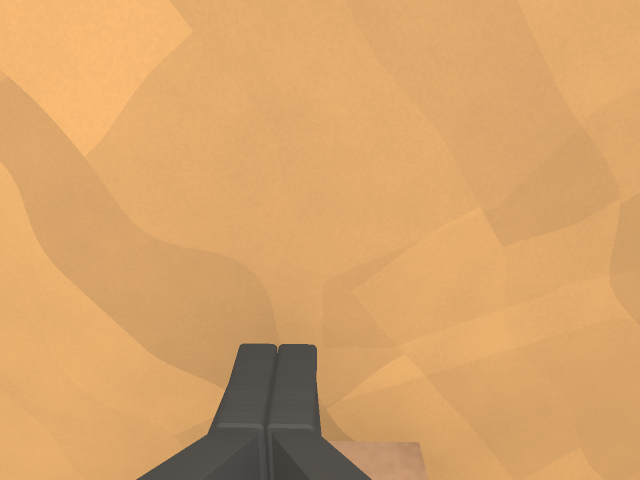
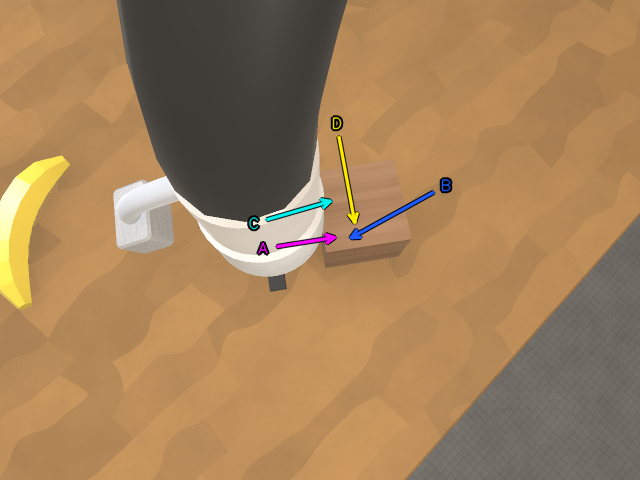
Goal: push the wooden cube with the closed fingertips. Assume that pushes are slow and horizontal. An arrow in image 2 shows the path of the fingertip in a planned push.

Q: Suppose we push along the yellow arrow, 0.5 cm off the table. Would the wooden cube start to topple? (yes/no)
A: no
